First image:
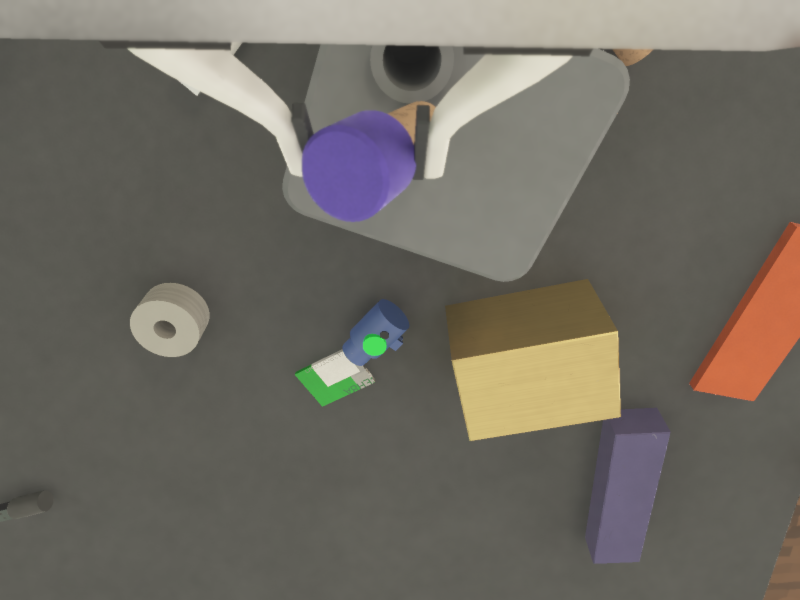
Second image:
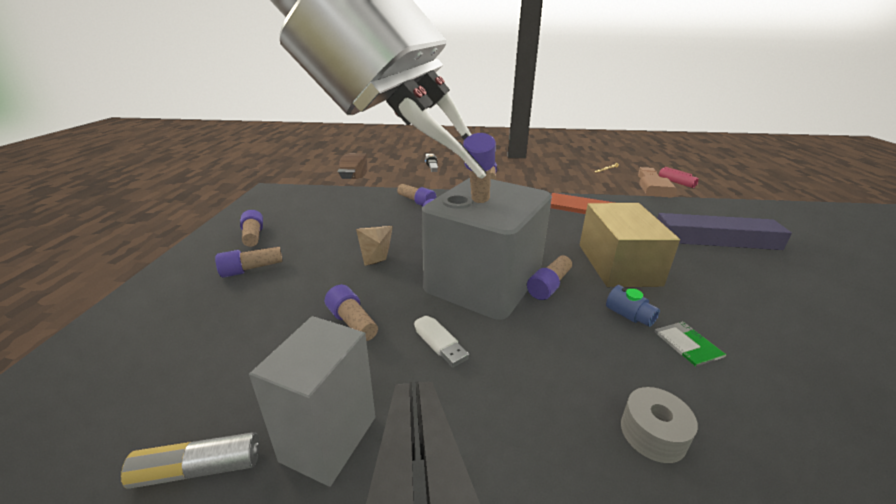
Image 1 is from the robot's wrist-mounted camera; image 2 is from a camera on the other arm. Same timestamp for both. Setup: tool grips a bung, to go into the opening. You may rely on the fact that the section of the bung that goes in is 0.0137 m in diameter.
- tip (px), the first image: (421, 126)
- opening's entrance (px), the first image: (412, 60)
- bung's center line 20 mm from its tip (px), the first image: (392, 145)
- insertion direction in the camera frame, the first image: [0.00, -0.52, 0.86]
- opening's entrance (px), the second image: (457, 199)
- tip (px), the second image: (480, 196)
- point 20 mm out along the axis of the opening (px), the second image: (458, 171)
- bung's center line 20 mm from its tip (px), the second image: (480, 174)
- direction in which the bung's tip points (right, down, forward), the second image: [0.08, 0.64, 0.76]
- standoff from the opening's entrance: 2.5 mm
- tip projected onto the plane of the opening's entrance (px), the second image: (480, 200)
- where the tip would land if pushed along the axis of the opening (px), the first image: (421, 124)

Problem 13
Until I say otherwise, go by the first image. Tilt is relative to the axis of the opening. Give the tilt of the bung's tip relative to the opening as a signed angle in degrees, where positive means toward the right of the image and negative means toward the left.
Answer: +21.4°

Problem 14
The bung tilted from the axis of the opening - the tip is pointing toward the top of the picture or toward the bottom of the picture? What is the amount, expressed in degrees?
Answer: 1.4 deg down

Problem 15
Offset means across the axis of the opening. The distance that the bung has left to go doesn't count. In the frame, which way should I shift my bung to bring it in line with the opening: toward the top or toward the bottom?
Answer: top

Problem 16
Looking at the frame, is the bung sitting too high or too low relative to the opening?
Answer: Too low

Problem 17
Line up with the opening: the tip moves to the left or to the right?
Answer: left

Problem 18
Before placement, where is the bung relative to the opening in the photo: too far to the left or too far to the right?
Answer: It's too far to the right.
